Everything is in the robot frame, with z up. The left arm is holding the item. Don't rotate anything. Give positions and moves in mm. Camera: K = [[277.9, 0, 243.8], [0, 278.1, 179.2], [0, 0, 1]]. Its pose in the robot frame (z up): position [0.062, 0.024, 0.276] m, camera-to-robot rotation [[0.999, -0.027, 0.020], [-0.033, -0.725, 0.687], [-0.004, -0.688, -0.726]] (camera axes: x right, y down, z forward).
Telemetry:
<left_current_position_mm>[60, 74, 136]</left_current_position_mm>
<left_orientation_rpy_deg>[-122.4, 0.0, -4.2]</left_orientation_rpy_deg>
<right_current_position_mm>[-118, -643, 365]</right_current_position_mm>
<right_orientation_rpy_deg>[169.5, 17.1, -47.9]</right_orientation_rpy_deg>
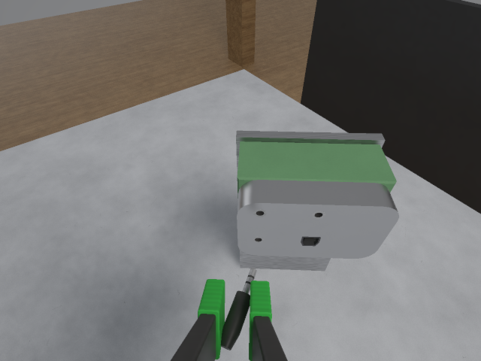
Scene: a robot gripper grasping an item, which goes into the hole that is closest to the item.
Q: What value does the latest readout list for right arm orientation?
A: [169.5, 17.1, -47.9]
